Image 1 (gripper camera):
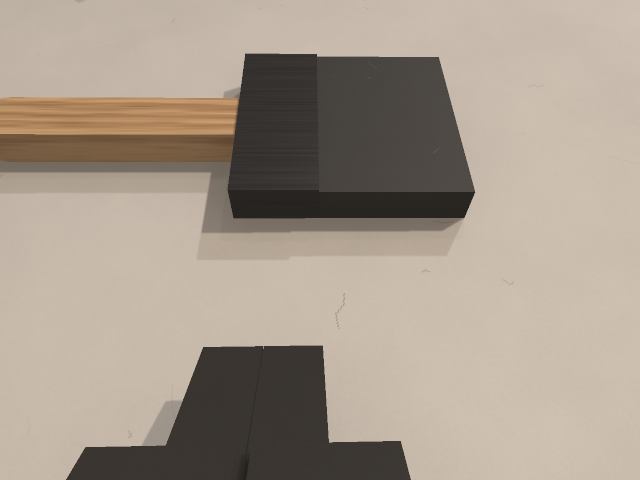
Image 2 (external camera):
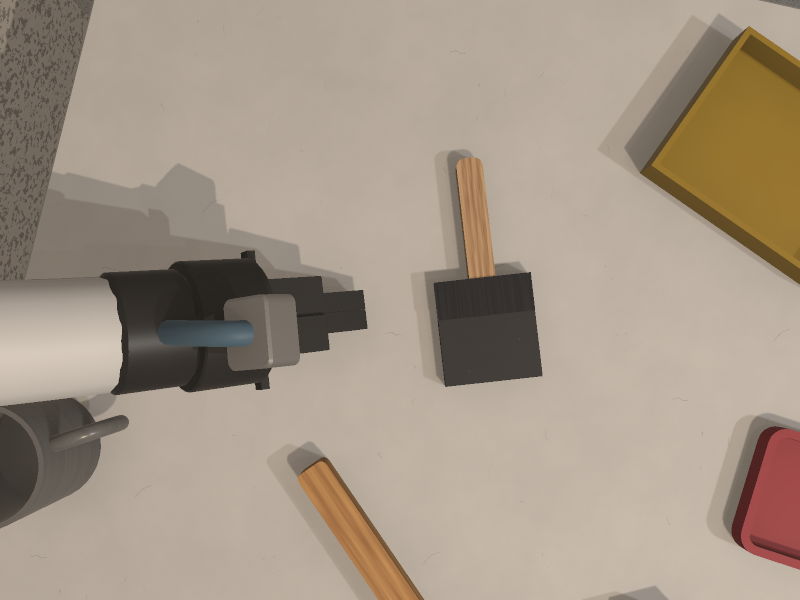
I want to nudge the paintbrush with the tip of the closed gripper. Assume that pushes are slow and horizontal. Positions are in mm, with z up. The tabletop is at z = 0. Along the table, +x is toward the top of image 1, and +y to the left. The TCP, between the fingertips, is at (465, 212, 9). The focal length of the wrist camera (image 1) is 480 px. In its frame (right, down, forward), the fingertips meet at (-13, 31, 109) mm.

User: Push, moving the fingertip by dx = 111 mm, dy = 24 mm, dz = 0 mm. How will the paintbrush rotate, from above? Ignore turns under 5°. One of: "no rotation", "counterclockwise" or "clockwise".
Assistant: clockwise

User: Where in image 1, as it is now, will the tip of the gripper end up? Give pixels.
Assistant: (218, 77)

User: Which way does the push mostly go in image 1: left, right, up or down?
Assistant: up

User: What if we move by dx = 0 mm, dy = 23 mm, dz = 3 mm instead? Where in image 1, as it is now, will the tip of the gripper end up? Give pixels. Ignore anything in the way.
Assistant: (158, 372)
